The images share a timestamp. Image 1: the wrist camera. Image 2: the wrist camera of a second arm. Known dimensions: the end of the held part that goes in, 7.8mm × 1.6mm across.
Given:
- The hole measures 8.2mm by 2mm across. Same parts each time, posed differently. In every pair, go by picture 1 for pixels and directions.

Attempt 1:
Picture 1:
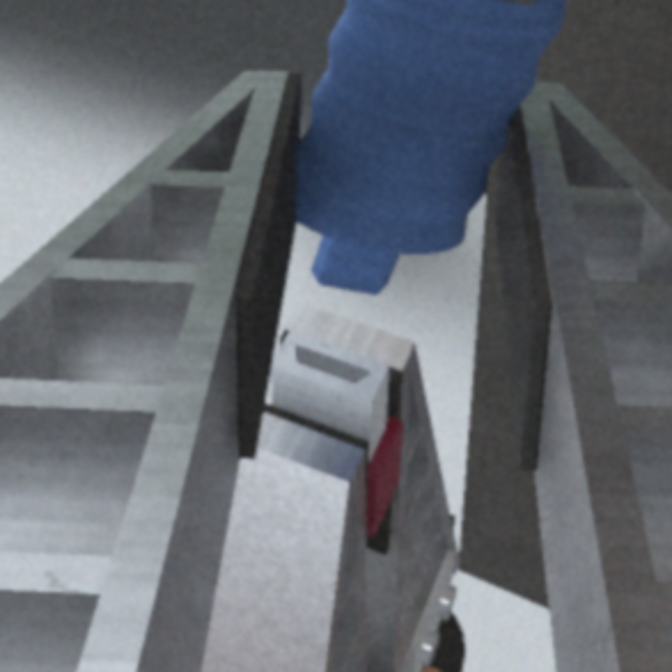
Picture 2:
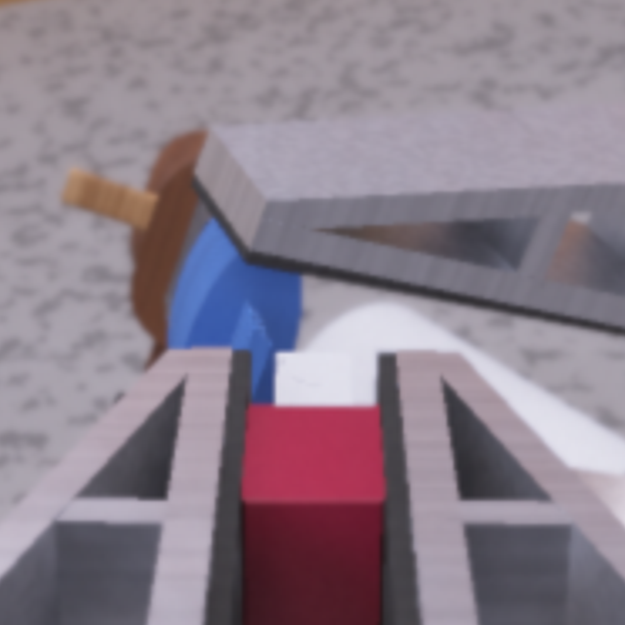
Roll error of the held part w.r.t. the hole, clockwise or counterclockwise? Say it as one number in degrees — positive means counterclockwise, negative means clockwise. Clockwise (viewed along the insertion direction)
20
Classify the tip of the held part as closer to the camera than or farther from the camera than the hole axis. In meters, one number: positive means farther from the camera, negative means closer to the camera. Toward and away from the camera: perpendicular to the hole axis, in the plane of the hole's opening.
0.0043
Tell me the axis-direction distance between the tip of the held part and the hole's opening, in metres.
0.0077 m

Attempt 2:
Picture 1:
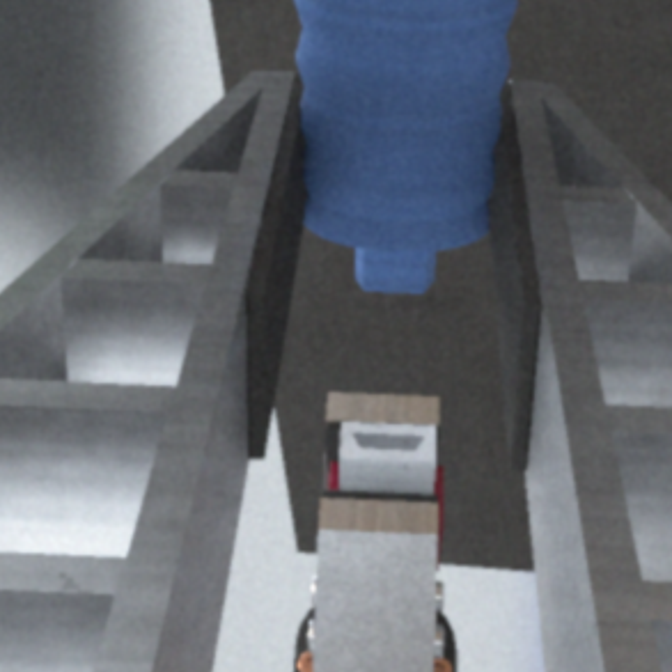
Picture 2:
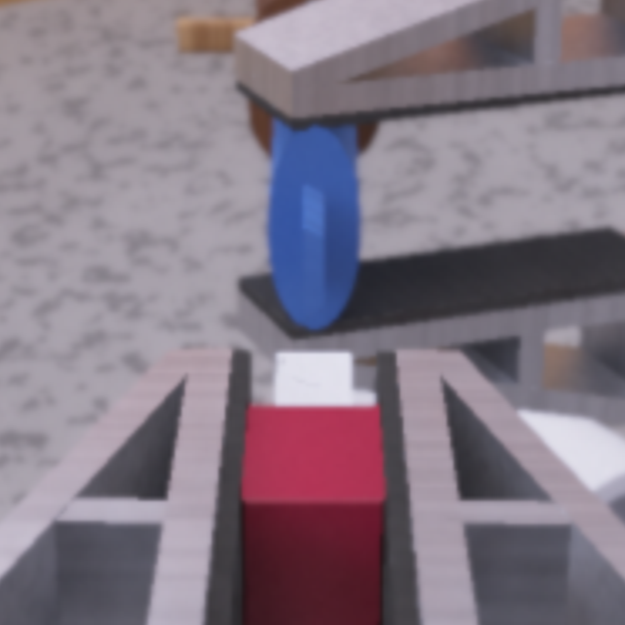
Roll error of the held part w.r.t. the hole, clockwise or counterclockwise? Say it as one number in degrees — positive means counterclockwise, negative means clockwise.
0
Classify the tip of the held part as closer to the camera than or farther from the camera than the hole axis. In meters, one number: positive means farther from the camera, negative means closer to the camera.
0.0000
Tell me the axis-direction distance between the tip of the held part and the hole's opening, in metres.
0.0296 m

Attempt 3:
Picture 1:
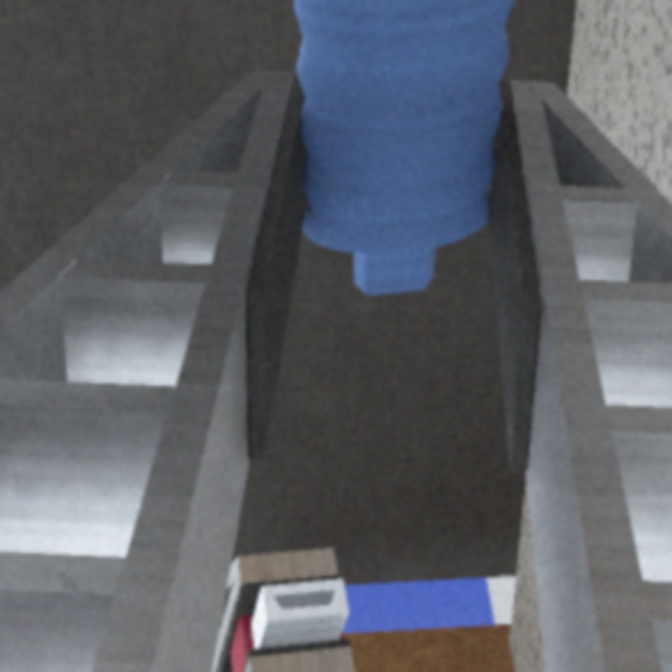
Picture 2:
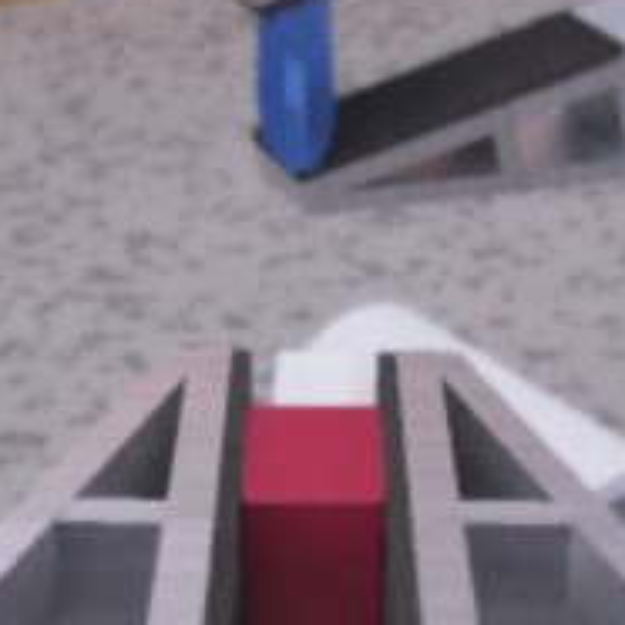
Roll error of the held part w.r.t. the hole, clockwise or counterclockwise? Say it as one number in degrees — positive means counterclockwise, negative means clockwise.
-3
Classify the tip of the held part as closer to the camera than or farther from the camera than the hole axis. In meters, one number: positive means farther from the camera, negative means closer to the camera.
0.0015
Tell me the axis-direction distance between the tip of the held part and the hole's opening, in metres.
0.0659 m

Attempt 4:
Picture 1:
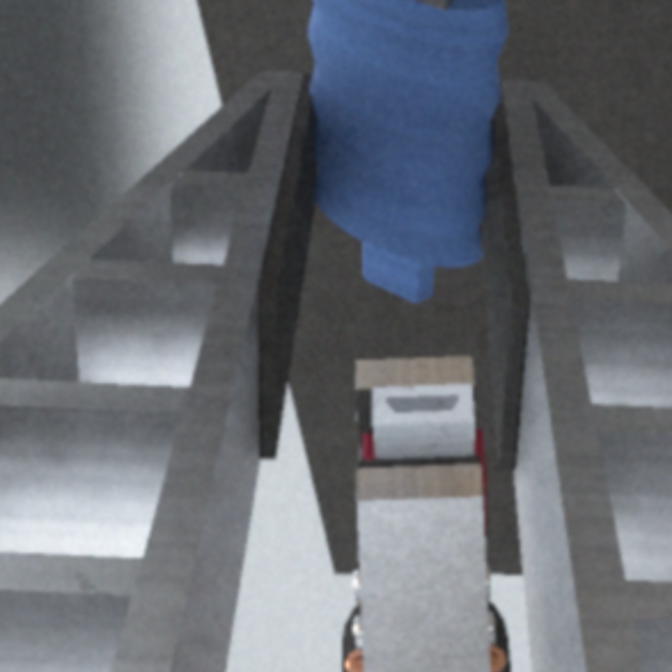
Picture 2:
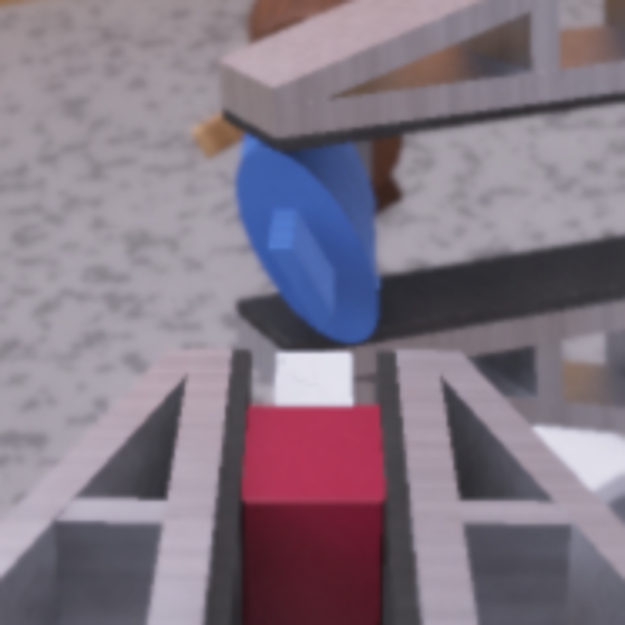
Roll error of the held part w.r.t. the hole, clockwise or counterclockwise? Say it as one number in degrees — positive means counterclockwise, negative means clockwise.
-31
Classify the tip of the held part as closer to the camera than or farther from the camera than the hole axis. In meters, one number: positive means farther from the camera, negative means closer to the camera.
0.0007
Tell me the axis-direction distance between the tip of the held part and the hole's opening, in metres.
0.0201 m

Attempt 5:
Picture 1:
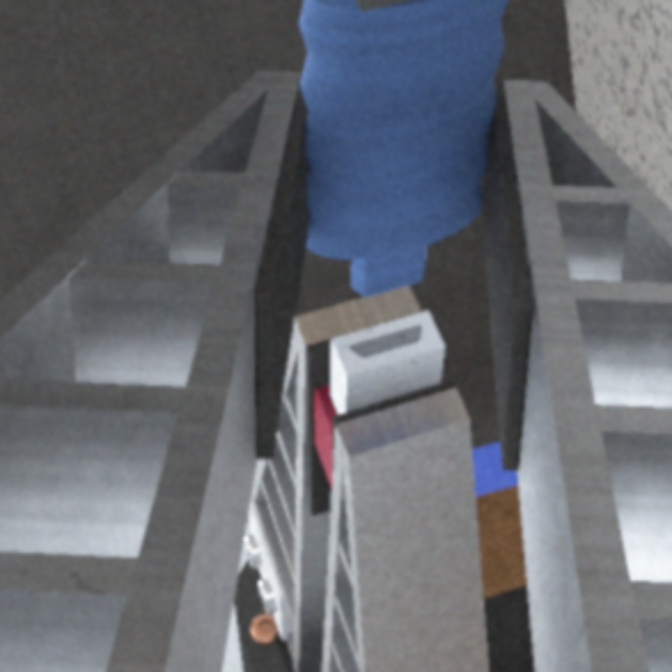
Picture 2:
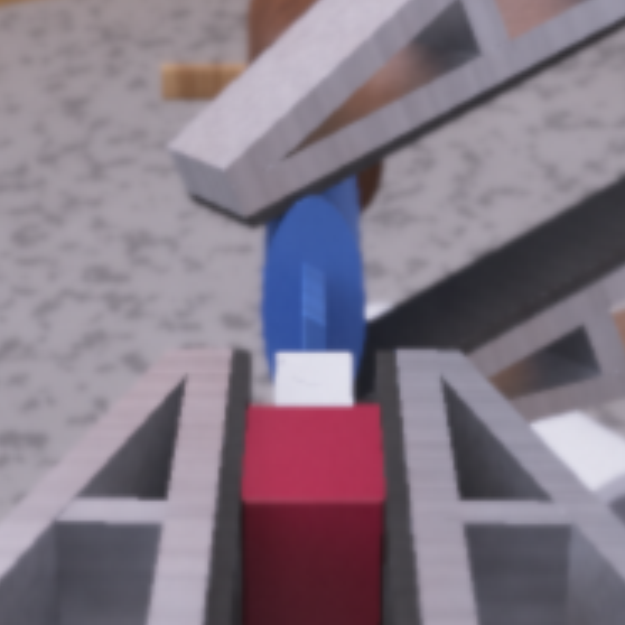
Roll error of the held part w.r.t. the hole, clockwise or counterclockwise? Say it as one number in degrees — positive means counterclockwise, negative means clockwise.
0
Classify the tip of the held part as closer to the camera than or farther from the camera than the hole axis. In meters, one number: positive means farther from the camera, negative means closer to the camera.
-0.0001
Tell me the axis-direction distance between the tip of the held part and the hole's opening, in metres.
0.0107 m

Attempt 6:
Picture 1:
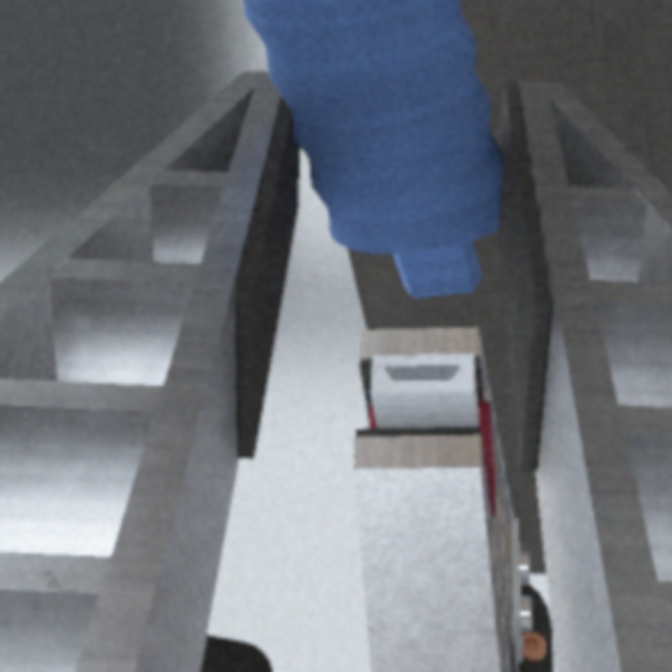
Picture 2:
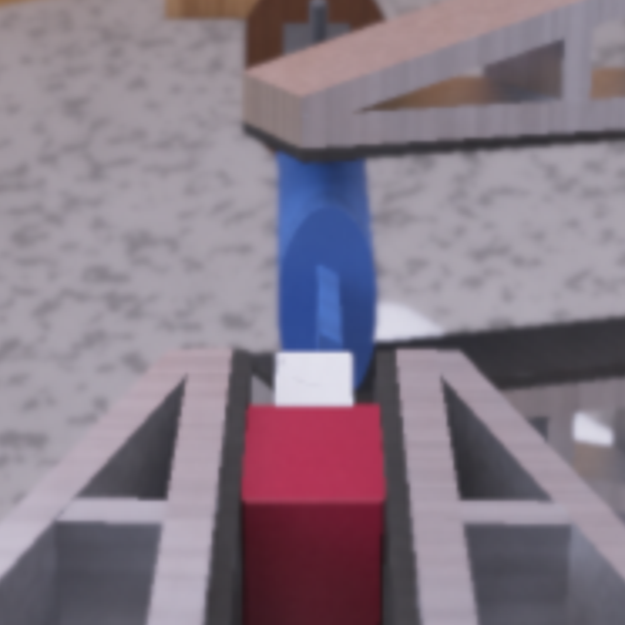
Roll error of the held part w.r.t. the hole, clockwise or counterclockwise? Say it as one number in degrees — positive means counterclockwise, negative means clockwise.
0
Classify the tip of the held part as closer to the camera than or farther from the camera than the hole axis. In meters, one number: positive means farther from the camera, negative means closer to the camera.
-0.0016
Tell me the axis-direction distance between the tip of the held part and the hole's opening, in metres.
0.0162 m
